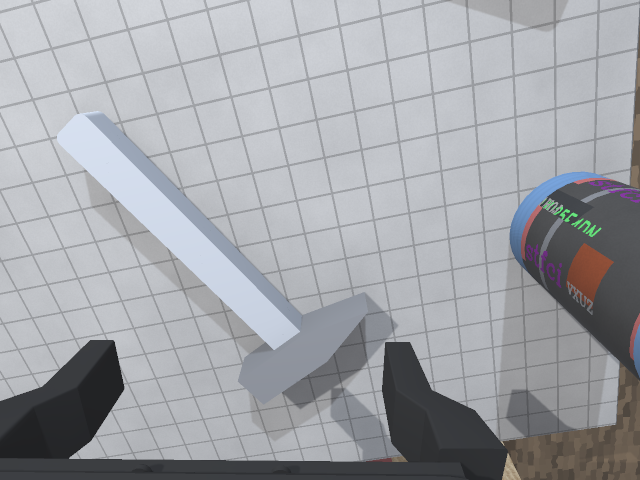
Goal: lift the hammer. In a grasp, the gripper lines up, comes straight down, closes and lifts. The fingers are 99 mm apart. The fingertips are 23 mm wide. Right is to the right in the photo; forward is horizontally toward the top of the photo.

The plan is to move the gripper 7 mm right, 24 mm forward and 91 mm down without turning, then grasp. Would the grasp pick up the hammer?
No

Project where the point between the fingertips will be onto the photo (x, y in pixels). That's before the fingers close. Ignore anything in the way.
(287, 225)

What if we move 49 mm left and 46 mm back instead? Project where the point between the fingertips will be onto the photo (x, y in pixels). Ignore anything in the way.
(139, 455)

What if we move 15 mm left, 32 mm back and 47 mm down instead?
(241, 357)

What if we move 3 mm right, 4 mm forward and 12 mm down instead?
(261, 339)

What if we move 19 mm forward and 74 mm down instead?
(272, 245)
